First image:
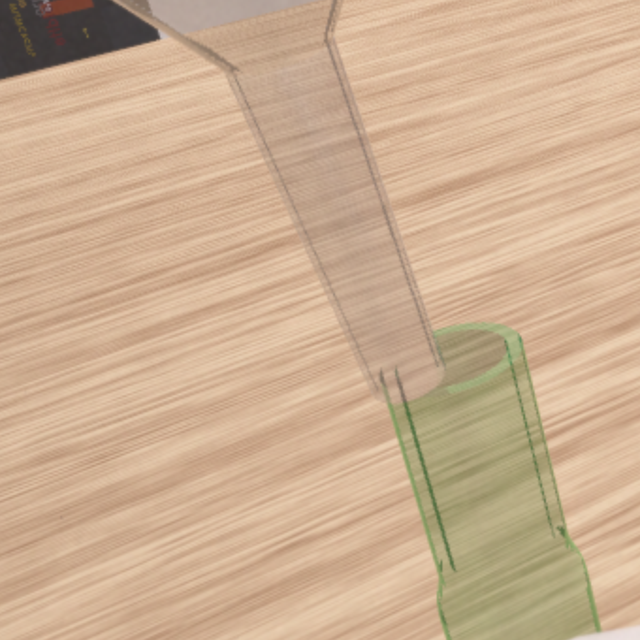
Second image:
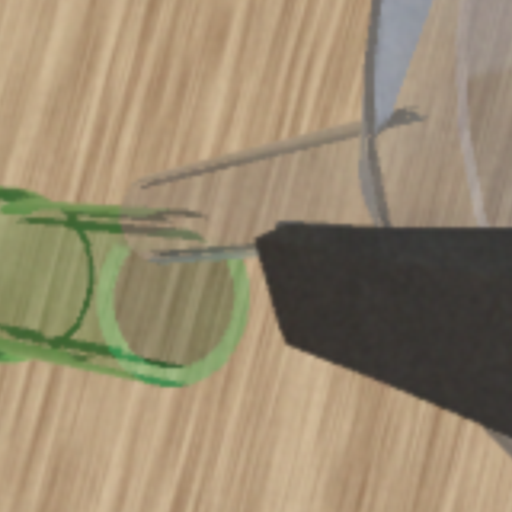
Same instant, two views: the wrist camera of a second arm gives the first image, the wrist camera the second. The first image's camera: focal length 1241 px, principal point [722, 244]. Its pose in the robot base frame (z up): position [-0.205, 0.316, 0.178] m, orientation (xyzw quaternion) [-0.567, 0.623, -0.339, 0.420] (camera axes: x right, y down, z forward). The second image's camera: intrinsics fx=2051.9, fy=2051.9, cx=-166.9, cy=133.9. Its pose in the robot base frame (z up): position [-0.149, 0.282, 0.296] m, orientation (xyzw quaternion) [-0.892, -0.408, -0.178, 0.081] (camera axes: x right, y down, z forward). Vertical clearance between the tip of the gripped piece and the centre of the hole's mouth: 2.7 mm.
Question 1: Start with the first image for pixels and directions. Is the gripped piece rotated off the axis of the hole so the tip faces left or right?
right
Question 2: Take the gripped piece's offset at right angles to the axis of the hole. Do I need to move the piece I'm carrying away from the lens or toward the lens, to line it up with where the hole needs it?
I need to move it away from the lens.
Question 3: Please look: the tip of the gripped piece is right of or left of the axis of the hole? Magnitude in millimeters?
left, 6.3 mm
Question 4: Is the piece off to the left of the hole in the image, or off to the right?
It's off to the left.
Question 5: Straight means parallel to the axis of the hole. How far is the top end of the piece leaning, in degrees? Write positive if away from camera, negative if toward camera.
-6°
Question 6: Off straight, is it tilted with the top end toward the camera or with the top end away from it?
Top toward
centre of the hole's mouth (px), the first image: [451, 357]
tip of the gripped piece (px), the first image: [408, 378]
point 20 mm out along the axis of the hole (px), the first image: [417, 229]
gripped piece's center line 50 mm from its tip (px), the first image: [270, 32]
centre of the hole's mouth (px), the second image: [174, 298]
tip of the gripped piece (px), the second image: [160, 218]
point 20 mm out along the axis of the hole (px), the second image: [277, 312]
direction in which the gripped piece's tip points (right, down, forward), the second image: [-0.34, 0.12, 0.93]
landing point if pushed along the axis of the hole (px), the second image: [148, 217]
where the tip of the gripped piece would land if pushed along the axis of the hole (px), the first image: [413, 396]
